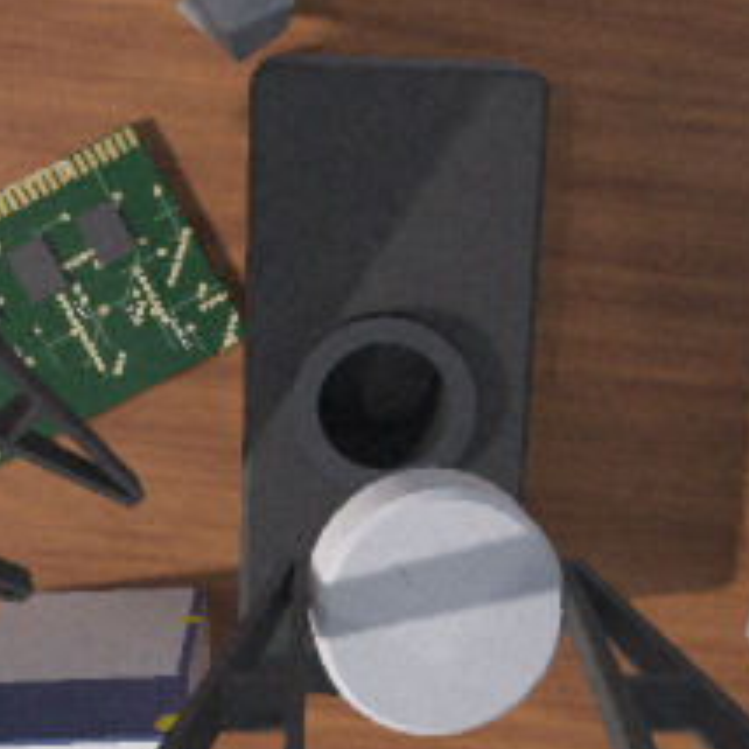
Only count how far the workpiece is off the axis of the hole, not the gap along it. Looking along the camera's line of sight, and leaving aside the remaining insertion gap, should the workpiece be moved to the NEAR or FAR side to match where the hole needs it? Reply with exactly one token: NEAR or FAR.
NEAR

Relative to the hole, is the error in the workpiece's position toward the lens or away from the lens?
Away from the lens

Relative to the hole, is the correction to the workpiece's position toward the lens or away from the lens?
Toward the lens

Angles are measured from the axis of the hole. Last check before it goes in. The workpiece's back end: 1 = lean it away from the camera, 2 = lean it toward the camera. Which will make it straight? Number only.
1

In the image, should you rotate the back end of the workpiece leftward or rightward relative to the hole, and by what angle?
Leftward, 8°

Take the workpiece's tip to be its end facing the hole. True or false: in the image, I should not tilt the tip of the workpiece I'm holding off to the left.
True

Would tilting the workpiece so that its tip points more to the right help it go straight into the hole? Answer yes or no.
yes
